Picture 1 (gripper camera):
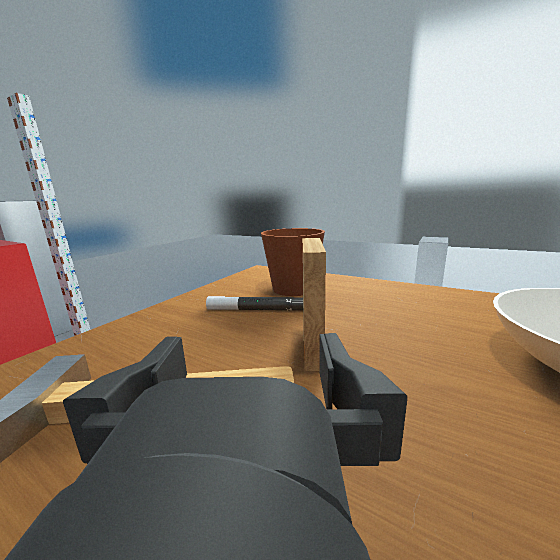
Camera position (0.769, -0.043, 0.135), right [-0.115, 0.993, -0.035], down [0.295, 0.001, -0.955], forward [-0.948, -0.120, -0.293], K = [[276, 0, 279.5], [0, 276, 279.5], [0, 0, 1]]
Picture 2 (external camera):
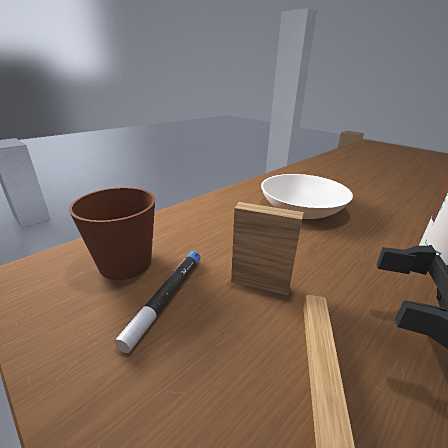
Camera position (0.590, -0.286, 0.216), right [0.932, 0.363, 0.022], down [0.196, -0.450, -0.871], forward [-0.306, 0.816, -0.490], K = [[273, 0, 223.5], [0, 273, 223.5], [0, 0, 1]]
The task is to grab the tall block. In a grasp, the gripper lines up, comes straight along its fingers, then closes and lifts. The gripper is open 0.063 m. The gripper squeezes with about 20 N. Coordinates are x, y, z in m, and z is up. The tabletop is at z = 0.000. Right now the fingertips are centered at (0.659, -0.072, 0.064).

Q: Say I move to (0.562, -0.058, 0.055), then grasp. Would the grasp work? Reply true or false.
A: true

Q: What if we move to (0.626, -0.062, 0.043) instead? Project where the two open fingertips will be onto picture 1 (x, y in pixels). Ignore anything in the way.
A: (229, 357) and (334, 355)

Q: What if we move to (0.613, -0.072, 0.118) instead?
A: (207, 228) and (318, 224)
